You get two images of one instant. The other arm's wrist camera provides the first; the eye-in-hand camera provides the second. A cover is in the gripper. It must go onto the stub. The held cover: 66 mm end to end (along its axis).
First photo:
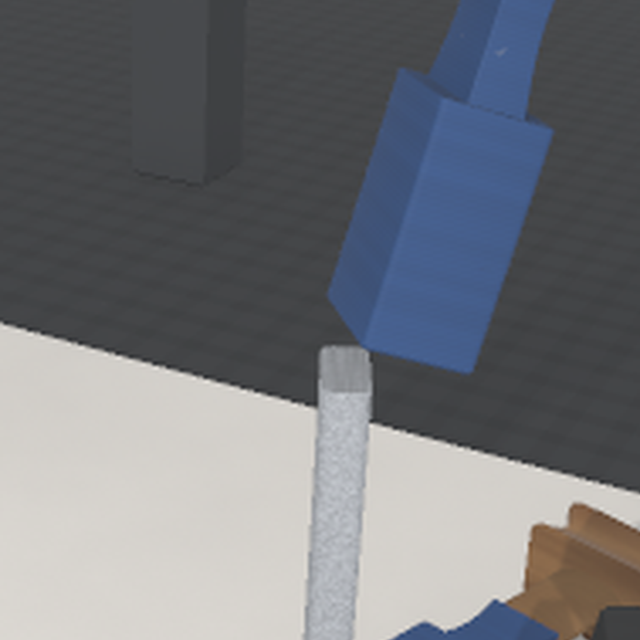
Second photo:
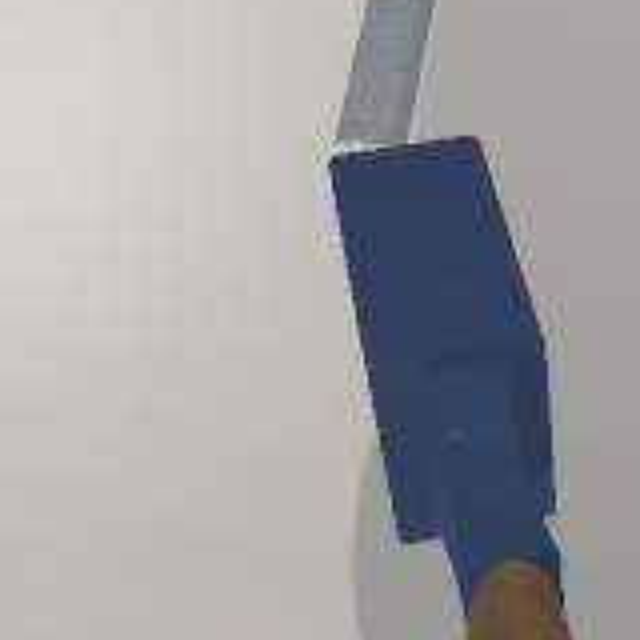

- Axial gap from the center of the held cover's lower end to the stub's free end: 4 mm

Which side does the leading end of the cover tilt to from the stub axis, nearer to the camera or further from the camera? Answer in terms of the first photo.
Nearer

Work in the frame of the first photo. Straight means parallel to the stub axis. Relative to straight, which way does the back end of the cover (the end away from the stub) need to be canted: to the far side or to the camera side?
Camera side

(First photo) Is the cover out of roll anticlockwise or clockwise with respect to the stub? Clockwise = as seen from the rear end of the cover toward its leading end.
Anticlockwise

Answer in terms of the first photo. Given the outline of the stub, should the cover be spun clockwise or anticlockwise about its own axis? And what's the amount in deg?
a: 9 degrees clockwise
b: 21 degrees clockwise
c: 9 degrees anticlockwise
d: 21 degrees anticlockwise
a
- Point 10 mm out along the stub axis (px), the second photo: [341, 292]
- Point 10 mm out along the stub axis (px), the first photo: [352, 267]
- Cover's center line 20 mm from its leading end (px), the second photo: [462, 420]

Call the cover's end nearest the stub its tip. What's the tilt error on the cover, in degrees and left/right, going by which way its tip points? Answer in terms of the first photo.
14° left

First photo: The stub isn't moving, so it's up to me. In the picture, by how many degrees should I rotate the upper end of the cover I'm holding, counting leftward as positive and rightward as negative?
14°
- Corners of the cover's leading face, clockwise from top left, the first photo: [324, 296], [428, 322], [473, 377], [360, 349]
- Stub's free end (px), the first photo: [346, 369]
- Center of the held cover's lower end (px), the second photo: [415, 235]

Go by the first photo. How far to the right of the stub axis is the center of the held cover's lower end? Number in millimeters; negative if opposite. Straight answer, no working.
4
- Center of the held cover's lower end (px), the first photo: [396, 335]
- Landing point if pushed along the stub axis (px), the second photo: [421, 201]
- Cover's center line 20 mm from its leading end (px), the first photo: [466, 123]
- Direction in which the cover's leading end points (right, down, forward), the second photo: [-0.22, -0.71, 0.67]
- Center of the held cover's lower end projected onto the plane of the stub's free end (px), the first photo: [393, 370]
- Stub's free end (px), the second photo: [362, 193]

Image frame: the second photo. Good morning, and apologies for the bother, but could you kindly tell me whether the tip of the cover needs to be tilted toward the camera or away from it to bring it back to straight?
Toward

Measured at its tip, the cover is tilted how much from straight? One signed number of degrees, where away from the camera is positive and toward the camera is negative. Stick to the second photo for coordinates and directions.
+11°
